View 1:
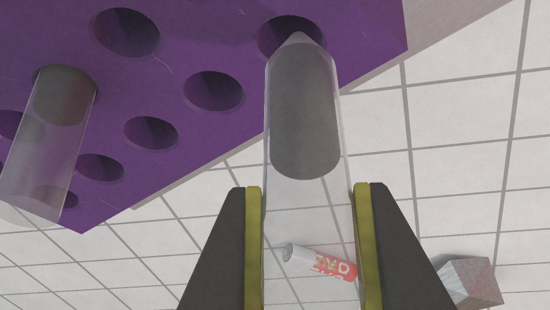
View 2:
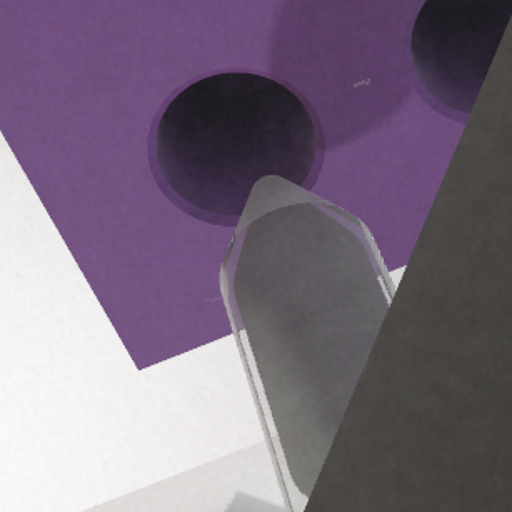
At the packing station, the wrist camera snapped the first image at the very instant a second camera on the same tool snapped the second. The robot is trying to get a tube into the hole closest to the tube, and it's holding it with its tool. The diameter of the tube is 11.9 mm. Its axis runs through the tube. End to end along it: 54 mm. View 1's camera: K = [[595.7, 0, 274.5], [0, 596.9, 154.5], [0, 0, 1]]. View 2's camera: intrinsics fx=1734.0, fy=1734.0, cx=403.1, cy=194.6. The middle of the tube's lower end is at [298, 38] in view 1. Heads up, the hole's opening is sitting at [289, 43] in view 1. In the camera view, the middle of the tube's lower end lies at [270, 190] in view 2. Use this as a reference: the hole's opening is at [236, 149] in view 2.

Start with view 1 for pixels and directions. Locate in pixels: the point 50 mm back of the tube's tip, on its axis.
[311, 266]
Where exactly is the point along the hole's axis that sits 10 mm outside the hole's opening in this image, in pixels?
[288, 83]
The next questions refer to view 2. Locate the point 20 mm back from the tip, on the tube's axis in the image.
[328, 348]
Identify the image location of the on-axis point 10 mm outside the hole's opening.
[238, 208]
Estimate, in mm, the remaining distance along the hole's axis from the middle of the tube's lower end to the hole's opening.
2.1 mm
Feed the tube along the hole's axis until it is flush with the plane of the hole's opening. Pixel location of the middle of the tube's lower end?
[269, 178]
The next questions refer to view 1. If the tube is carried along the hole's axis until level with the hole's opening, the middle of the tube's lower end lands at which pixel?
[298, 30]
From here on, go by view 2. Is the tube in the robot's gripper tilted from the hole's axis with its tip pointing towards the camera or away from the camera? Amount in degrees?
towards, 7°
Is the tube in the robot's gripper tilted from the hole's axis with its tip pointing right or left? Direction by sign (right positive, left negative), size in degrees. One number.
-10
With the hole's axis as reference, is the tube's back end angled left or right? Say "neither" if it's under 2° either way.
right
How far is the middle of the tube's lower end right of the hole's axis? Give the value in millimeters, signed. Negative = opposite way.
2.5
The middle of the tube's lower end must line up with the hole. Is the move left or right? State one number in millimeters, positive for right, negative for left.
-2.5
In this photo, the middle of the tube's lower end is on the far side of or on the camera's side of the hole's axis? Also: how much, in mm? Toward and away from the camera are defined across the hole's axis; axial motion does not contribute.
far side, 2.7 mm
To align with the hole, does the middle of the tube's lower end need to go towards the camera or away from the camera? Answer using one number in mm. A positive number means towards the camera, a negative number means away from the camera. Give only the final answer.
2.7
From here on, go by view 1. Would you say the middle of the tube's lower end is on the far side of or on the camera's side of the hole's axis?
camera's side
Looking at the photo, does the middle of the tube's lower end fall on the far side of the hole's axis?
no
